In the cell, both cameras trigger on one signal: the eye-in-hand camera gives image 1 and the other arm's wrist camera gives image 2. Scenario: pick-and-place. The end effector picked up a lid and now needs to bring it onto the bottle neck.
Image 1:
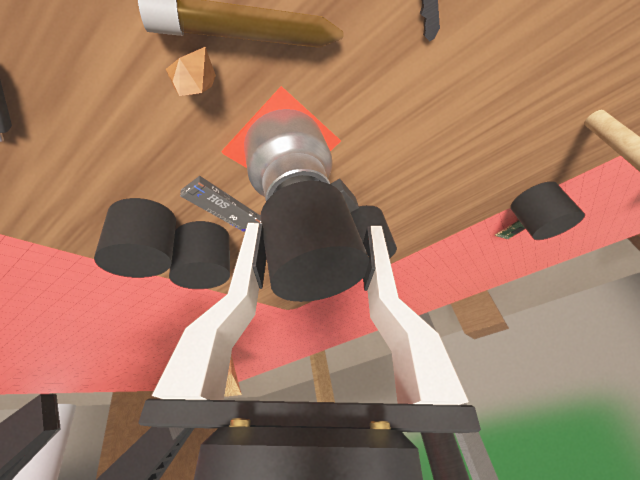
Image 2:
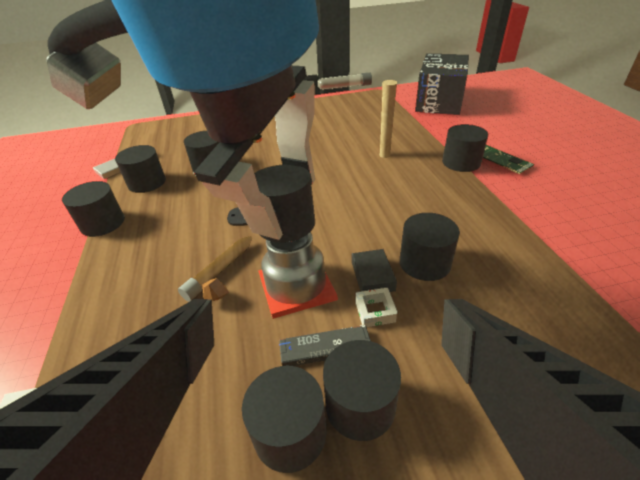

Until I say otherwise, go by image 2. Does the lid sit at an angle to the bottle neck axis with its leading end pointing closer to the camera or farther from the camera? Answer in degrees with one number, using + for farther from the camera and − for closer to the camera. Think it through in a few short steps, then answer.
Leading end at [286, 224]
30 mm back along its center line: [279, 181]
If it were straight, that would be at [279, 181]
The difference has a component of 0.3 px closer to the camera
At about 0.82 px/mm, that's 0.3 / 0.82 = 0.4 mm
Its rear end leans asin(0.4 / 30) = 1° that way, so its leading end points farther from the camera
Final answer: 1

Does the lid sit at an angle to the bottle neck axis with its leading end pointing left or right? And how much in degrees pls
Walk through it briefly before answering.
Leading end at [286, 224]
30 mm back along its center line: [279, 181]
If it were straight, that would be at [279, 181]
The difference has a component of 0.5 px left
At about 1.75 px/mm, that's 0.5 / 1.75 = 0.3 mm
Its rear end leans asin(0.3 / 30) = 1° that way, so its leading end points right
Final answer: 1° right
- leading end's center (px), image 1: [303, 213]
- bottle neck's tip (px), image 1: [299, 196]
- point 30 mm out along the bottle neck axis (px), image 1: [315, 250]
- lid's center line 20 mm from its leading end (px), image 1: [314, 251]
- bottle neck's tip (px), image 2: [289, 238]
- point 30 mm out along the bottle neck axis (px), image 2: [282, 197]
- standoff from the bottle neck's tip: 10.6 mm
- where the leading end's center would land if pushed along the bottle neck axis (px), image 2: [288, 238]
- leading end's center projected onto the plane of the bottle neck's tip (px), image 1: [298, 196]
